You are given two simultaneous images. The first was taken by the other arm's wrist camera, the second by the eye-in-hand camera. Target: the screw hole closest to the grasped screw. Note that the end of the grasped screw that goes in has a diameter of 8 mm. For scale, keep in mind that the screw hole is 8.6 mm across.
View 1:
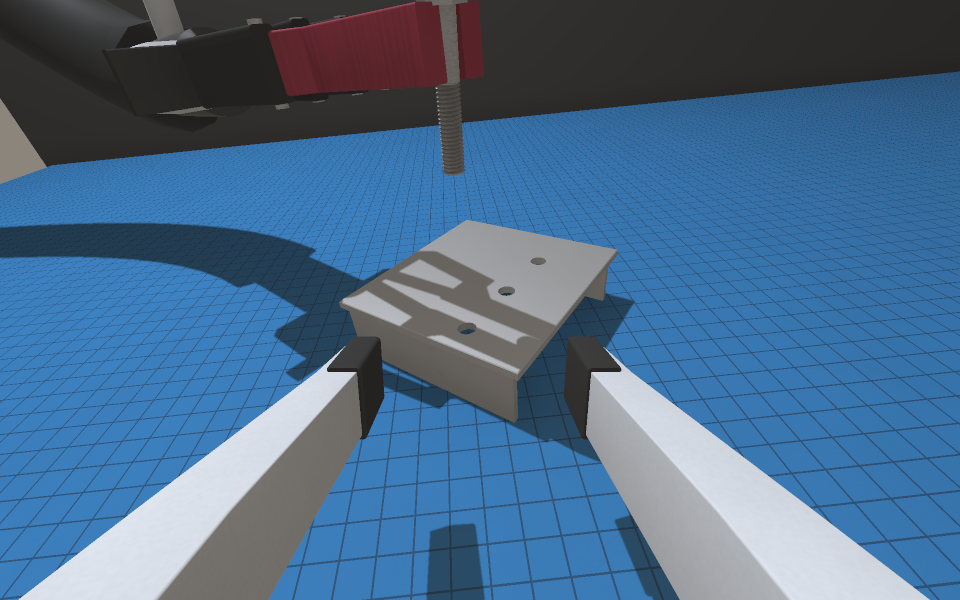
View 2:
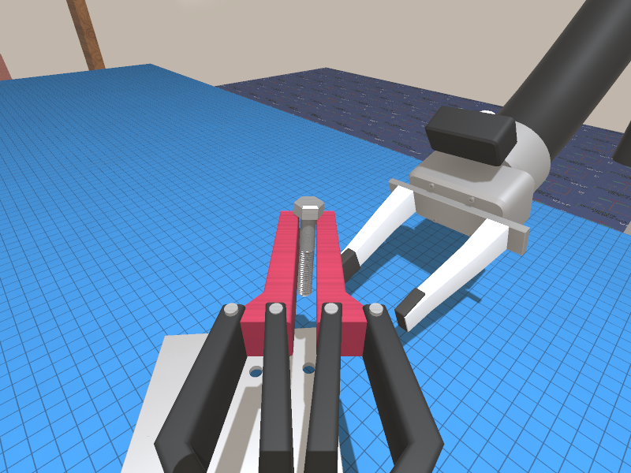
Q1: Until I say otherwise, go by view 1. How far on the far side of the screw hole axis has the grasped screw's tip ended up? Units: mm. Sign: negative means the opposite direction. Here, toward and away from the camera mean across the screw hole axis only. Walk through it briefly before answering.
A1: View 1: tip at (454, 171), screw hole at (467, 328)
View 2: tip at (304, 292), screw hole at (308, 368)
Let g be the gap along the axis, d the offset away from view 1's camera, and s the offset to the right in view 1
s ≈ 1.8 mm
In view 1 it looks 55.7 mm out along the axis: 0.79 g + 0.61 d = 55.7
In view 2 it looks 38.8 mm out along the axis: 0.56 g - 0.57 d + 0.6 s = 38.8
Solving: g = 69.1 mm, d = 1.8 mm
So: 1.8
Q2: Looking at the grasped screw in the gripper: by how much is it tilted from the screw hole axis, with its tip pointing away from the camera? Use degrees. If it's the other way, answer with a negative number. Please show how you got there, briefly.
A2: If it were straight, the grasped screw would be seen about 74° from end-on
It's seen about 69° from end-on
Its tail end leans 74 - 69 = 5° toward the camera, so its tip points away from the camera
So: 5
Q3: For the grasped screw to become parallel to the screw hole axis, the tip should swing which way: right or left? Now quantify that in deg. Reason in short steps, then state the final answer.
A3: Tip at (454, 171)
30 mm back along its center line: (446, 75)
If it were straight, that would be at (443, 74)
The difference has a component of 3.4 px right
At about 3.23 px/mm, that's 3.4 / 3.23 = 1.1 mm
Its tail end leans asin(1.1 / 30) = 2° that way, so its tip points left
So: right, 2°
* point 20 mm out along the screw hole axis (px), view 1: (462, 290)
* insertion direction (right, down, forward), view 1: [0.08, 0.81, 0.57]
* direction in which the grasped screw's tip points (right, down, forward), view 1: [0.04, 0.76, 0.65]
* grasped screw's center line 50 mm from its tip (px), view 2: (308, 209)
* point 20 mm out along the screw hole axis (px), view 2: (309, 348)
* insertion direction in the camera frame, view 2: [-0.02, 0.81, 0.58]
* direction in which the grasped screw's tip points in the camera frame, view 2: [-0.06, 0.86, 0.51]
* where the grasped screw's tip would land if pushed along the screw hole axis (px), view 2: (304, 368)
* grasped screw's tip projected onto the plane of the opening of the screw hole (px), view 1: (470, 325)
